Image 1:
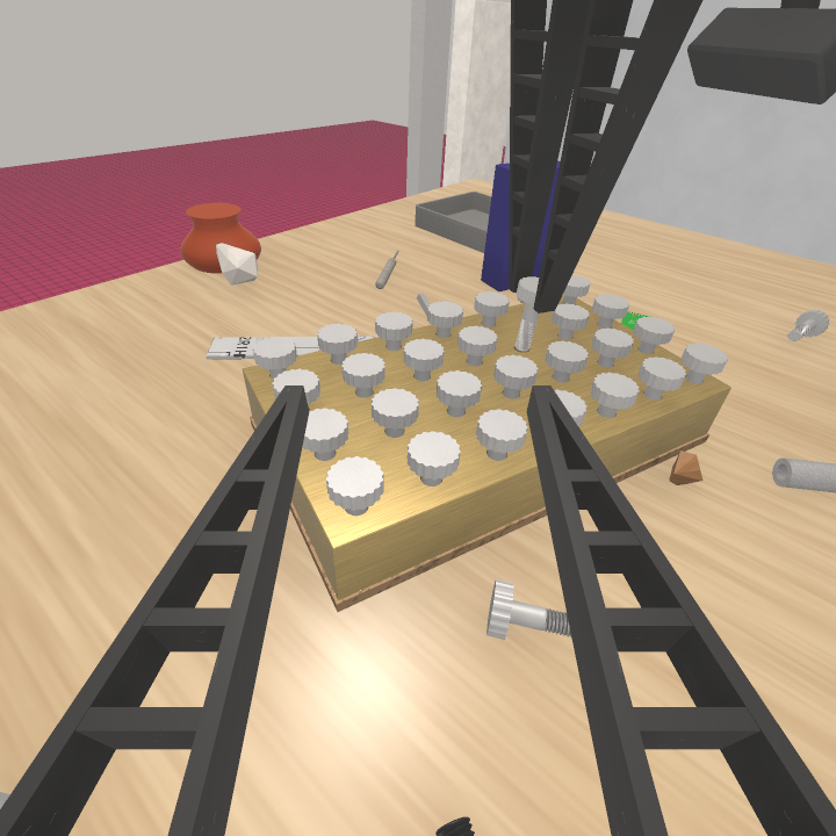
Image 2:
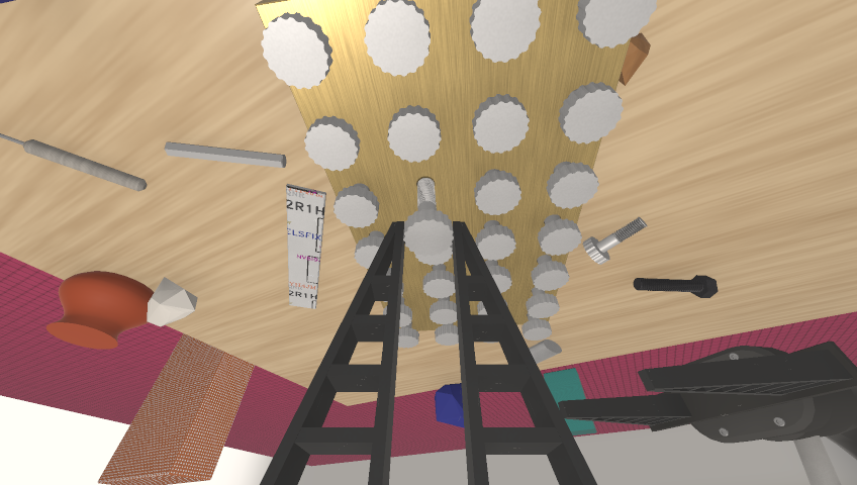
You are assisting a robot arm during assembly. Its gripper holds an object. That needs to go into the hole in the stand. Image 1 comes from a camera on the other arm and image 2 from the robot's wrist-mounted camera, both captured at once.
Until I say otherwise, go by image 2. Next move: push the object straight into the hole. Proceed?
Not yet. Swing the object's rear end 2° to the left, pivoting on its leading end. Then guide it straight in.
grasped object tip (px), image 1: (521, 347)
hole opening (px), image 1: (521, 348)
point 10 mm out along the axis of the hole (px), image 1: (525, 331)
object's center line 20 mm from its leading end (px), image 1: (530, 314)
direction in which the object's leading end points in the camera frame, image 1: [-0.09, 0.76, 0.64]
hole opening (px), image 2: (425, 184)
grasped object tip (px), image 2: (425, 184)
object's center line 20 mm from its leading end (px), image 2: (427, 212)
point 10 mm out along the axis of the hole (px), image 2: (425, 197)
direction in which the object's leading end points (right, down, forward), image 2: [-0.04, -0.70, 0.71]
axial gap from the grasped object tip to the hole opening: 0.3 mm
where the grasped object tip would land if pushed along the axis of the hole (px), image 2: (425, 184)
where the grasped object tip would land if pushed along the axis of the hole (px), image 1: (521, 348)

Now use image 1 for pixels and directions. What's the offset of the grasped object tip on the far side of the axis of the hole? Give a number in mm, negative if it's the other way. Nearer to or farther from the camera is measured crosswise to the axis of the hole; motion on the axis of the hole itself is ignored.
0.0
